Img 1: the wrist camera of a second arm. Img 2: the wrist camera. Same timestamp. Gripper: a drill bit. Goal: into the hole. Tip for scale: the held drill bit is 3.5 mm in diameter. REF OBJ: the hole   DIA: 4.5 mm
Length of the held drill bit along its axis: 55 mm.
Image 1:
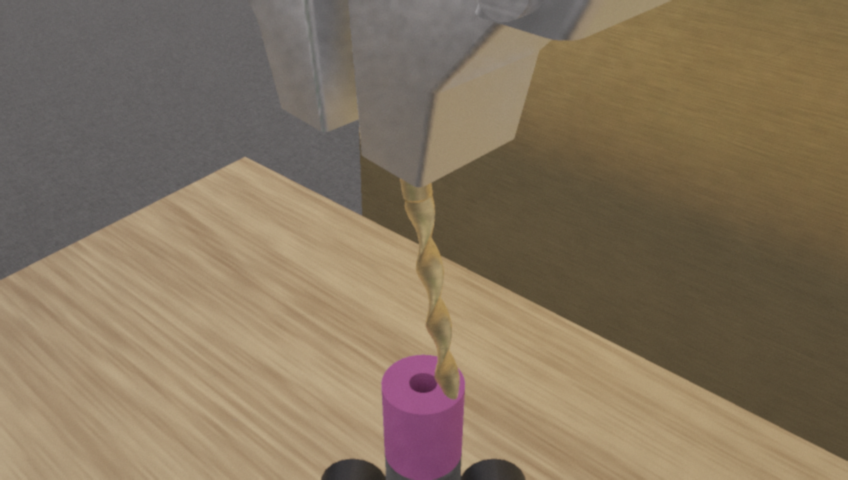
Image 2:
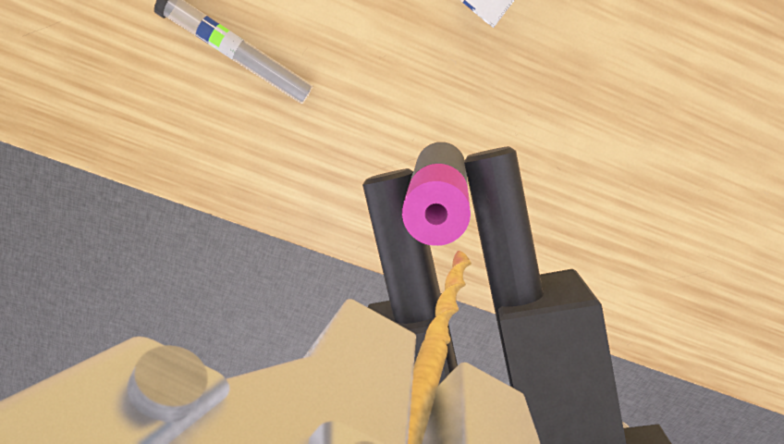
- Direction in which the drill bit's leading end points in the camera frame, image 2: [0.25, -0.33, 0.91]
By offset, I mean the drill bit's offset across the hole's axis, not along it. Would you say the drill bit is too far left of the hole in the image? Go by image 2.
No
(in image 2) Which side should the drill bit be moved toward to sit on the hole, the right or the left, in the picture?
left
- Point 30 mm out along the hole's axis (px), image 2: (429, 283)
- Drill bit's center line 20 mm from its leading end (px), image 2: (446, 309)
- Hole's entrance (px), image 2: (436, 214)
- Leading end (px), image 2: (463, 257)
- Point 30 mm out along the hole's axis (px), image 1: (423, 212)
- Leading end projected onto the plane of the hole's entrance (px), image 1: (448, 420)
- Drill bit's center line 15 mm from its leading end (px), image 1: (435, 304)
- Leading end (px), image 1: (449, 392)
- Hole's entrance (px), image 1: (423, 382)
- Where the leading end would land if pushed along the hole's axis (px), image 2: (462, 246)
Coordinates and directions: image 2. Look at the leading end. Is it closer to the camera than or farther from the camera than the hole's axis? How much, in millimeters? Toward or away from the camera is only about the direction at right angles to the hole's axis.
6.6 mm farther
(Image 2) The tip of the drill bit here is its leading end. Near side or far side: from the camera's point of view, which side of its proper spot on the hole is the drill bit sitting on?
Far side
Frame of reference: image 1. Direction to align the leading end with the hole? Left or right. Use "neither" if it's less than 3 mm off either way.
Left
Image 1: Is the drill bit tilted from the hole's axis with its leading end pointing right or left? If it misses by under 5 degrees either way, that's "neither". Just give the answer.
Right
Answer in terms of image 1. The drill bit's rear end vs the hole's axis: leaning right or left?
Left
